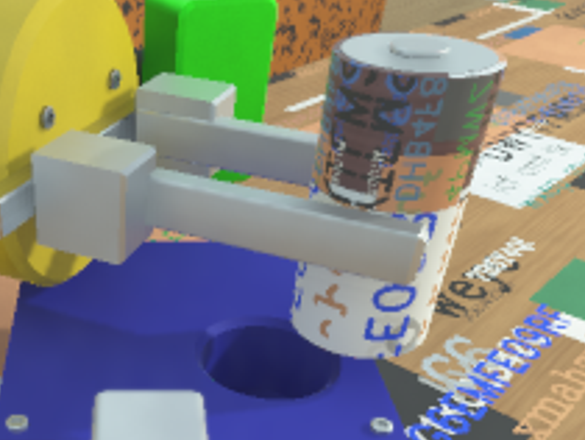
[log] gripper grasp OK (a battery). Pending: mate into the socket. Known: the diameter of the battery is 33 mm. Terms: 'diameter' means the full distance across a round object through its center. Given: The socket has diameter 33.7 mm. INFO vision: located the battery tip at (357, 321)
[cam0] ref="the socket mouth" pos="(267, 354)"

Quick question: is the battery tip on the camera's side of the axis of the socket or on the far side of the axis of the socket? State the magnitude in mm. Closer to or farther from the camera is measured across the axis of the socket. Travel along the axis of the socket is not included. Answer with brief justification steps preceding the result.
Lower end at (357, 321), socket at (267, 354)
Gap along the axis ≈ 10.2 mm
Pushed straight in, it lands at (348, 355)
Its miss has a component of 13.3 px away from the camera
Scale that way ≈ 2.15 px/mm
Offset = 13.3 / 2.15 = 6.2 mm
Answer: Far side, 6.2 mm

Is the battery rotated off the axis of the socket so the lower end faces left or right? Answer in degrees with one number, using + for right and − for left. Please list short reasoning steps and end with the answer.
Lower end at (357, 321)
50 mm back along its center line: (404, 110)
If it were straight, that would be at (411, 111)
The difference has a component of 6.8 px left
At about 5.06 px/mm, that's 6.8 / 5.06 = 1.3 mm
Its top leans asin(1.3 / 50) = 1° that way, so its lower end points right
Answer: 1
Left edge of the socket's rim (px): (203, 343)
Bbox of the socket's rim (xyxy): [202, 319, 333, 394]
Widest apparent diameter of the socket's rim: 132 px
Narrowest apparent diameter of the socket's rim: 73 px
